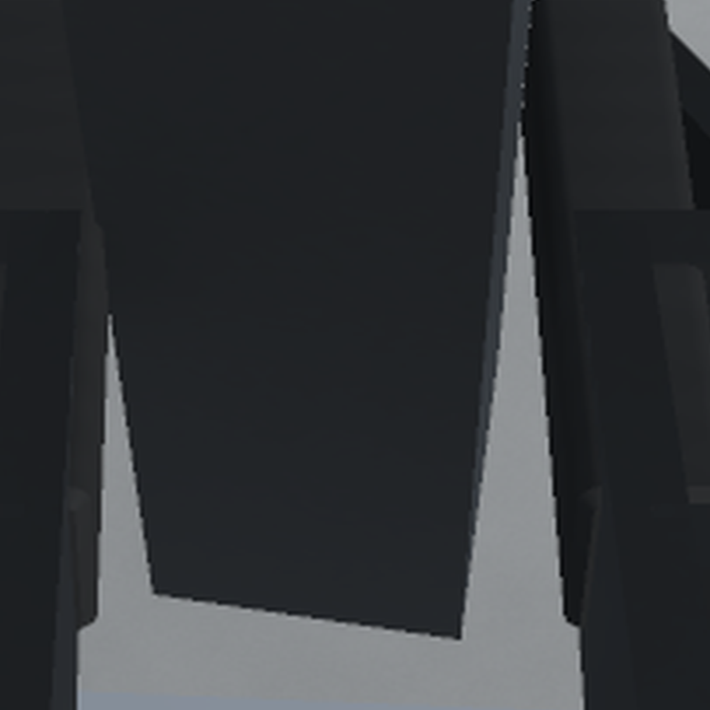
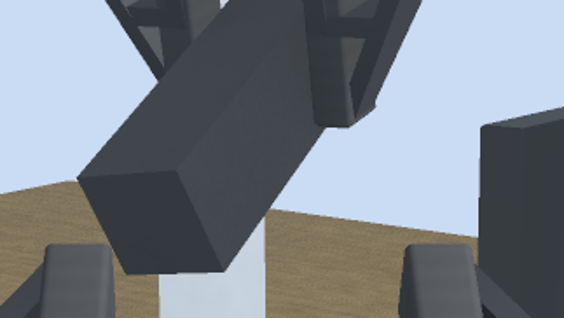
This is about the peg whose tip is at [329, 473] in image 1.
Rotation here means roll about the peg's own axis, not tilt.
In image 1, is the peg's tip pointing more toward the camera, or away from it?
Away

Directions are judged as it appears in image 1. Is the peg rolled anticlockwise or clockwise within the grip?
Clockwise
